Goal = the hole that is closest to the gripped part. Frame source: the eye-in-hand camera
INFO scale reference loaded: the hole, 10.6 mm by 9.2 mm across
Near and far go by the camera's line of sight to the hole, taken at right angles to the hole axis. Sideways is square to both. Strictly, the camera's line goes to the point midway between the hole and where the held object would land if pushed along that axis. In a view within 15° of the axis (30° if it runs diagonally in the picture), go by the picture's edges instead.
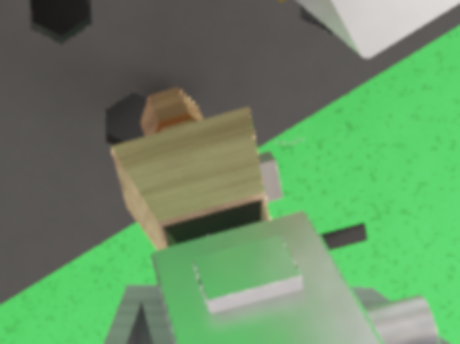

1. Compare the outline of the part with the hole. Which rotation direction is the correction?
Counterclockwise

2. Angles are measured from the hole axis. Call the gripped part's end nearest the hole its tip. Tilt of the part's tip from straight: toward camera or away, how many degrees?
Toward, 4°

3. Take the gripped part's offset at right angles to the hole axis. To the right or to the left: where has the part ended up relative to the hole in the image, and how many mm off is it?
To the right, 5.5 mm
